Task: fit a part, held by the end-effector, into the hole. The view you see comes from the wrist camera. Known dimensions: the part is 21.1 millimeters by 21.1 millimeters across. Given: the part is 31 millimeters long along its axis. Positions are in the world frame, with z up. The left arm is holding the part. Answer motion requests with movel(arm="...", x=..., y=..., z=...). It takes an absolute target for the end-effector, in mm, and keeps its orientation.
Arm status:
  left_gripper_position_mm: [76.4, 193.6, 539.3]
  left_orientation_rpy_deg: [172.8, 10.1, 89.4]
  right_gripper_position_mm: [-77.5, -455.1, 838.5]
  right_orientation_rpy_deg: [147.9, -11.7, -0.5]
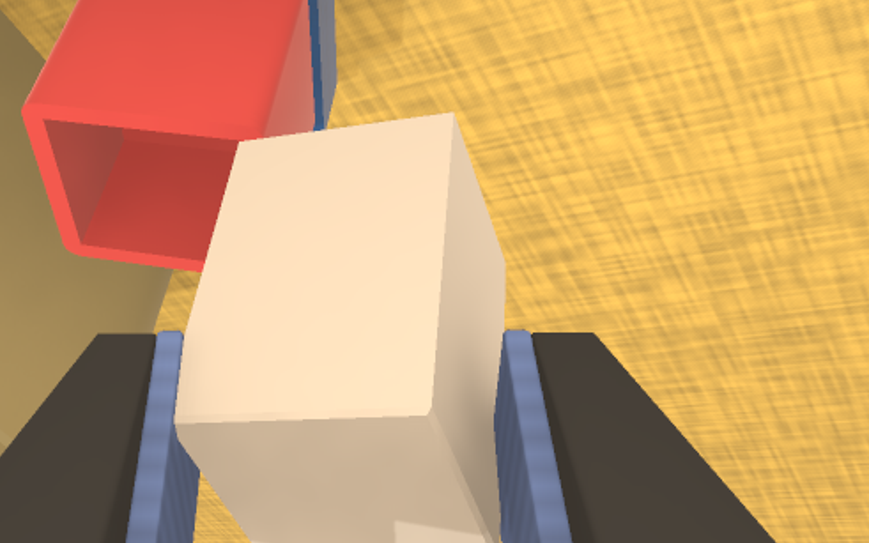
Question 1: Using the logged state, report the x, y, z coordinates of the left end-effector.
[76.4, 193.6, 539.3]

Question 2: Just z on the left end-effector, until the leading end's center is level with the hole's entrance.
movel(arm="left", x=76.4, y=193.6, z=535.8)

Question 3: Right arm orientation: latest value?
[147.9, -11.7, -0.5]
